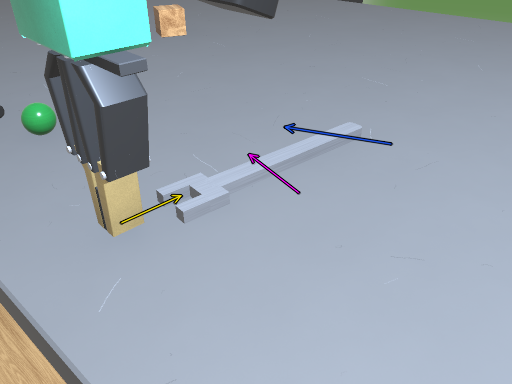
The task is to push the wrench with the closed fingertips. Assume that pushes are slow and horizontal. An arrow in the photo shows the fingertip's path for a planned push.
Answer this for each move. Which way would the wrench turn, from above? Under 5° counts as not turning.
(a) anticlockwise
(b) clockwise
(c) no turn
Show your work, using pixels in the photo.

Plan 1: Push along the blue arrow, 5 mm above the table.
Center of mass: (268, 165)
Path: (391, 143) to (285, 127)
Looking along the push, its line passes 75 mm right of the center of mass.
Pushing on the right turns it counterclockwise.
Answer: a
